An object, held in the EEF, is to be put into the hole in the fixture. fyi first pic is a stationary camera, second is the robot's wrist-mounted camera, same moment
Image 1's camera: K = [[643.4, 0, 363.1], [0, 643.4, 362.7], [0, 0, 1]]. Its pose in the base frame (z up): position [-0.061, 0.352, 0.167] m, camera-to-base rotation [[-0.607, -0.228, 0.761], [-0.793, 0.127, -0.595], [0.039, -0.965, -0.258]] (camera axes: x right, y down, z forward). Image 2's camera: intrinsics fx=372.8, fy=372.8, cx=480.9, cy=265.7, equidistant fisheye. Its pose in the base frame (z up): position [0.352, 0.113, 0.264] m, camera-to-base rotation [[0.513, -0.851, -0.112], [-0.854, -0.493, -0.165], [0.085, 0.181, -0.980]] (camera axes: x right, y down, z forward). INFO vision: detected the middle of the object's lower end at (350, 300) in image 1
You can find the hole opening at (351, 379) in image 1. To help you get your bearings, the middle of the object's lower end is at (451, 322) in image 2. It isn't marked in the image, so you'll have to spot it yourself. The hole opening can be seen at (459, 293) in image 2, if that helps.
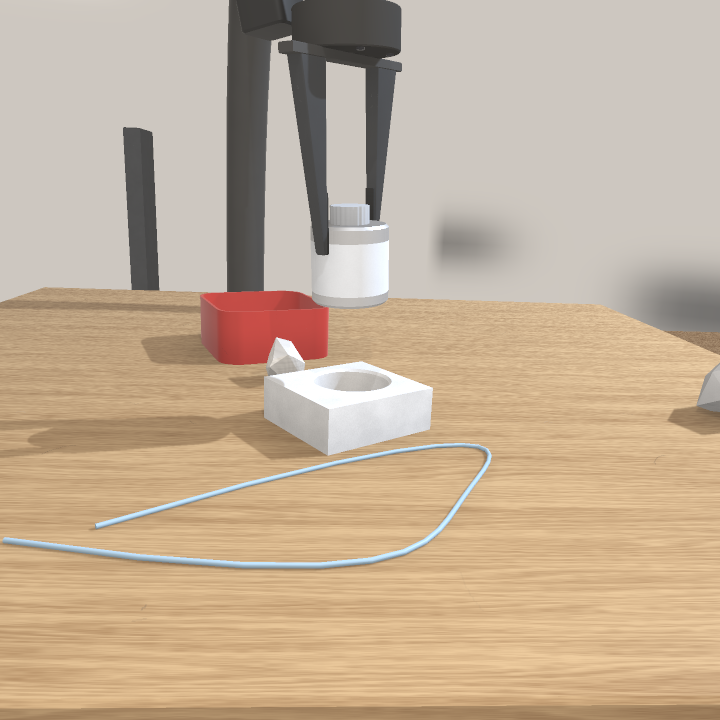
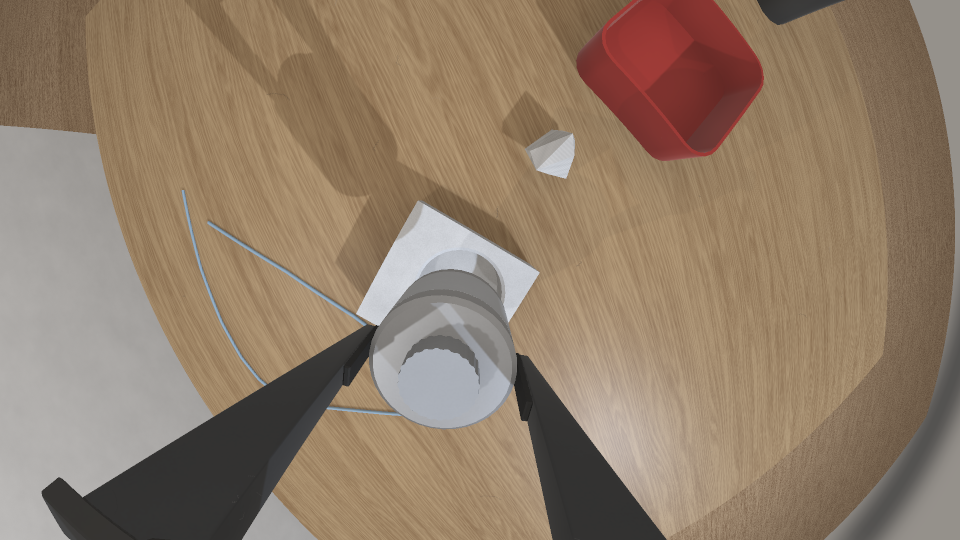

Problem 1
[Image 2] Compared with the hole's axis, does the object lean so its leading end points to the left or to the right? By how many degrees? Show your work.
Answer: Leading end at (451, 322)
50 mm back along its center line: (442, 365)
If it were straight, that would be at (452, 367)
The difference has a component of 10.0 px to the left
At about 2.77 px/mm, that's 10.0 / 2.77 = 3.6 mm
Its rear end leans asin(3.6 / 50) = 4° that way, so its leading end points to the right
=> 4 deg right
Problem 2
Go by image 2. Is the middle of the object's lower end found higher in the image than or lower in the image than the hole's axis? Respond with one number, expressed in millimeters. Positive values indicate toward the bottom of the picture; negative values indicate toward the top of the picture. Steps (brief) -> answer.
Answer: Leading end at (451, 322), hole at (459, 293)
Gap along the axis ≈ 59.4 mm
Pushed straight in, it lands at (450, 292)
Its miss has a component of 1.3 px toward the top of the picture
Scale that way ≈ 1.51 px/mm
Offset = 1.3 / 1.51 = 0.9 mm
=> -0.9
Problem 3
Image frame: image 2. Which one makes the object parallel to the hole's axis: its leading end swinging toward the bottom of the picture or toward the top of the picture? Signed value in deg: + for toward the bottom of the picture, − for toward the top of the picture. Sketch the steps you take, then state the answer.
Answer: Leading end at (451, 322)
50 mm back along its center line: (442, 365)
If it were straight, that would be at (452, 367)
The difference has a component of 1.6 px toward the top of the picture
At about 2.47 px/mm, that's 1.6 / 2.47 = 0.6 mm
Its rear end leans asin(0.6 / 50) = 1° that way, so its leading end points toward the bottom of the picture
=> -1
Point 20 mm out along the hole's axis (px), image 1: (352, 353)
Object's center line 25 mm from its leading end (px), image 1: (349, 265)
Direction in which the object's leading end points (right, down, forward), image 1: [0.00, 0.95, 0.32]
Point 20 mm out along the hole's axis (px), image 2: (460, 301)
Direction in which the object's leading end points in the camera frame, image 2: [-0.01, -0.17, 0.99]
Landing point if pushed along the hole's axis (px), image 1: (347, 381)
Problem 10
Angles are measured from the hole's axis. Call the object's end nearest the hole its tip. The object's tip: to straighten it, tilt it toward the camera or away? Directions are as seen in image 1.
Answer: Toward, by 4°.
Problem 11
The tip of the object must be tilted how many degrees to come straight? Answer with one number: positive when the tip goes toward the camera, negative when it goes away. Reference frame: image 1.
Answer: +4°
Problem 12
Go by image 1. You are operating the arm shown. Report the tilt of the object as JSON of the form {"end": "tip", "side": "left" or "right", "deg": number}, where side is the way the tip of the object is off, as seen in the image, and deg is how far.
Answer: {"end": "tip", "side": "right", "deg": 2}
